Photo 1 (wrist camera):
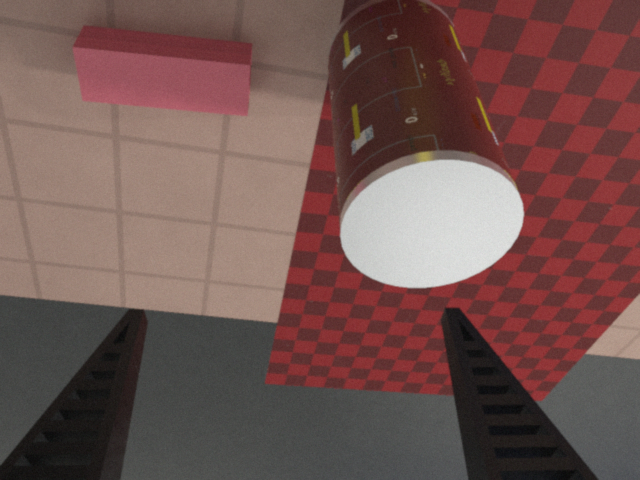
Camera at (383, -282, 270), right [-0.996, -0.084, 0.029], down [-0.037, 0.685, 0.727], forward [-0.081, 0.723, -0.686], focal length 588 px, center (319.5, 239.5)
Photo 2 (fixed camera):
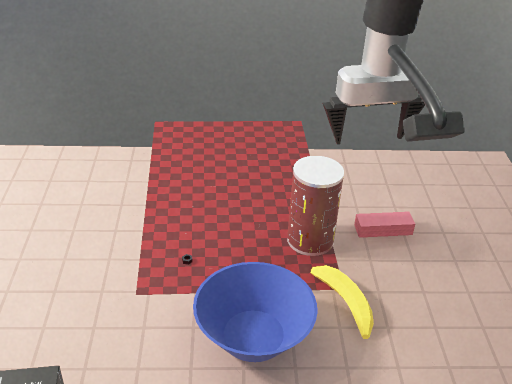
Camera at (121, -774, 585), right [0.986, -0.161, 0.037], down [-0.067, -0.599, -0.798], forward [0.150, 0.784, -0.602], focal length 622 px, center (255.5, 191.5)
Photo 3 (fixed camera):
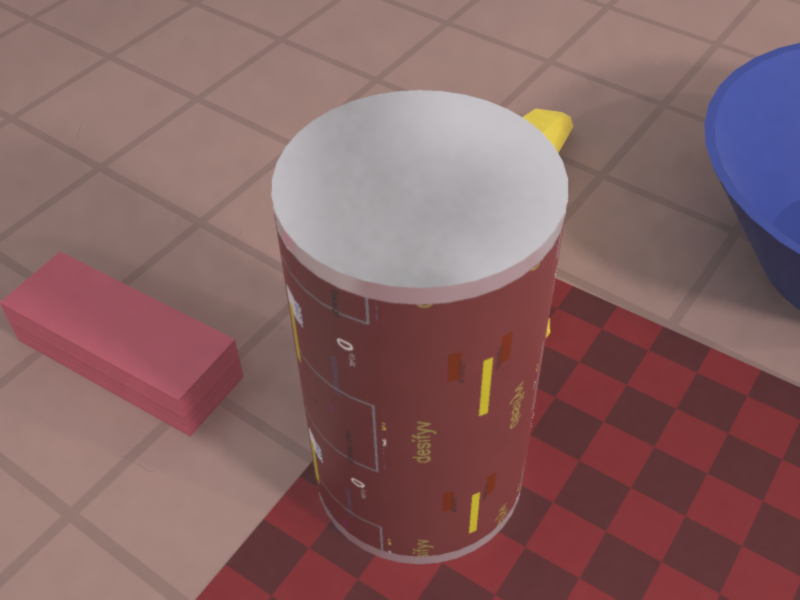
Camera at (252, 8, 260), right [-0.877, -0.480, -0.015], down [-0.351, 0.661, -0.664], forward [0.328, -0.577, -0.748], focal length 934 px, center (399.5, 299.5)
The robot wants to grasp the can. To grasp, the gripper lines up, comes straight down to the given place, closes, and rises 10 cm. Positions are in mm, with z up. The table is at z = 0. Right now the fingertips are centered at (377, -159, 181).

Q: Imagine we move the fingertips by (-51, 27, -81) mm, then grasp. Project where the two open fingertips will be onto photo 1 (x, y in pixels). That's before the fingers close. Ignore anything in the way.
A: (325, 189) and (518, 190)

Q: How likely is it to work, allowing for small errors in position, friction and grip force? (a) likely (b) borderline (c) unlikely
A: a
